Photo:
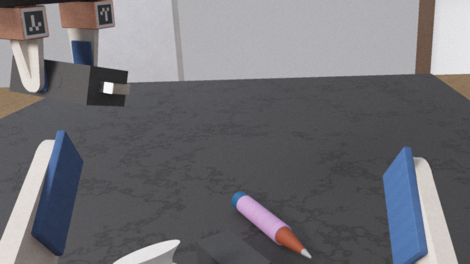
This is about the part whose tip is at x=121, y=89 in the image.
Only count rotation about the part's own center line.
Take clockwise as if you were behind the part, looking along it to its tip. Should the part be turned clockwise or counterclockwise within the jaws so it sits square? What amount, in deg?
clockwise, 15.7°

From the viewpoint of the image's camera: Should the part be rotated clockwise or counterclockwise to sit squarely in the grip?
counterclockwise

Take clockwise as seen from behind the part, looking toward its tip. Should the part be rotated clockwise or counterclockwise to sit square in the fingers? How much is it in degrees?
clockwise, 15.7°

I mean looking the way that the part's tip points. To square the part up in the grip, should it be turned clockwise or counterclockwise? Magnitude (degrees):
clockwise, 15.7°
